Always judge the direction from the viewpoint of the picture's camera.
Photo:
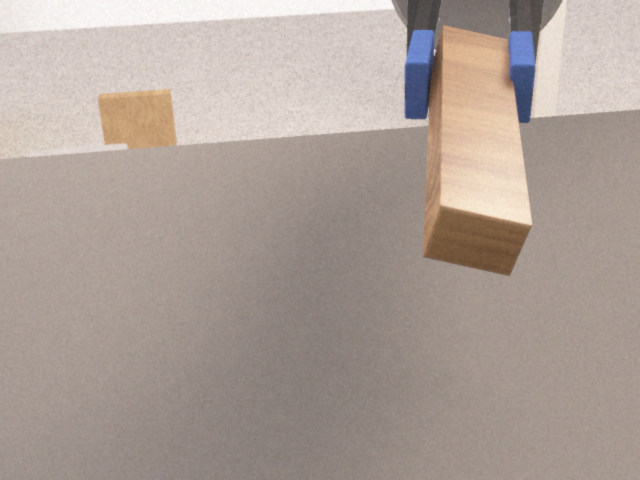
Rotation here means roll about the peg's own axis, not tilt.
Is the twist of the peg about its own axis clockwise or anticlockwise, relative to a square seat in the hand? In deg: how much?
14° clockwise
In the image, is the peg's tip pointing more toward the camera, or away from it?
Toward
